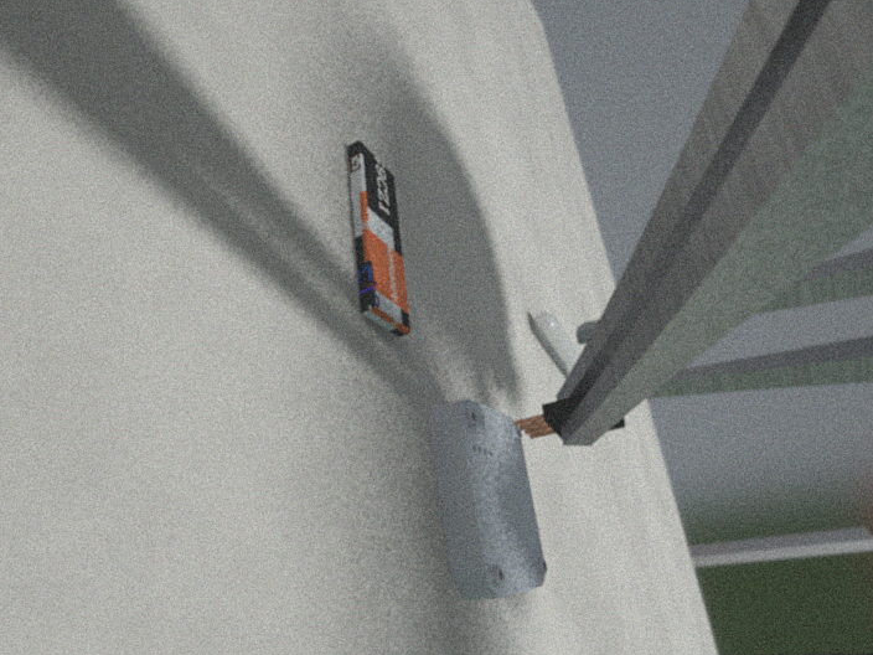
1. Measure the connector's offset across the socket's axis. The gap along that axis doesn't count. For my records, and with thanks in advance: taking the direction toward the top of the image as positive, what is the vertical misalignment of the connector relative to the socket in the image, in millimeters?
+3.0 mm
